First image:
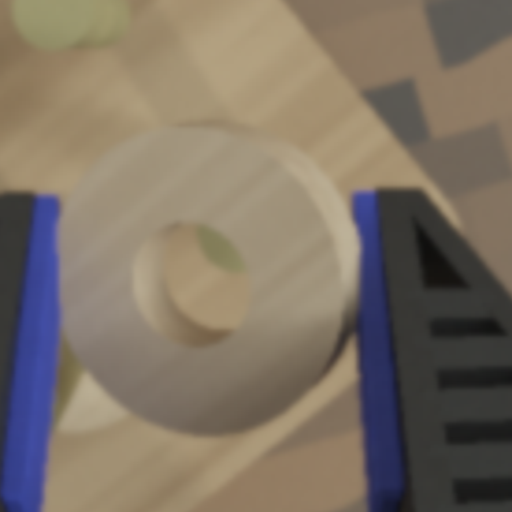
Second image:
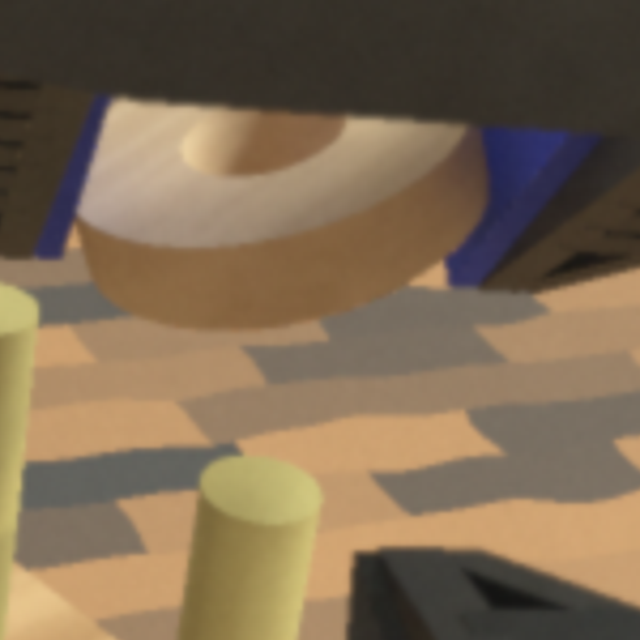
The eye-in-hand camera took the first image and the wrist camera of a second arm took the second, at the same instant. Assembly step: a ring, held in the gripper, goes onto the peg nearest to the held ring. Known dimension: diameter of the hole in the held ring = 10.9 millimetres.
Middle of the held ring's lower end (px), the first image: (218, 270)
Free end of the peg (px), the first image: (237, 232)
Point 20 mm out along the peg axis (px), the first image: (235, 264)
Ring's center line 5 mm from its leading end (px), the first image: (197, 281)
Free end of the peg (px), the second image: (260, 489)
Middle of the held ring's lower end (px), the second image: (284, 217)
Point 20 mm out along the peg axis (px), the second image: (301, 241)
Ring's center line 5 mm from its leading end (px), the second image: (268, 153)
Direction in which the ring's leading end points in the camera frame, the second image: [0.29, 0.83, 0.47]
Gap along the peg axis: 0.022 m
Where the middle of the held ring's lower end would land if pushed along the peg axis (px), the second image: (240, 489)
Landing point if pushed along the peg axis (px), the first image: (224, 234)
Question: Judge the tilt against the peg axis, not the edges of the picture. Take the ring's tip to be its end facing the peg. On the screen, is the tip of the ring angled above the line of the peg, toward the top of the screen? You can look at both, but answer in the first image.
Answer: Yes
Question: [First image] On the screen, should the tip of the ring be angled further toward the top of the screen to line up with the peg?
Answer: No
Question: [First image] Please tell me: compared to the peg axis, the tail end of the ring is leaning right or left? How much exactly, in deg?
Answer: Left, 20.2°
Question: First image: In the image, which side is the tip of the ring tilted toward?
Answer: Right
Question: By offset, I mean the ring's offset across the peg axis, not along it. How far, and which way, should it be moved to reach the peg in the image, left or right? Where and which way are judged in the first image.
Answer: 1 mm right
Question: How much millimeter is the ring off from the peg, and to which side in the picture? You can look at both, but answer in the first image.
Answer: 1 mm to the left
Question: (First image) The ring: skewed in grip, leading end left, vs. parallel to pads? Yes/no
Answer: No
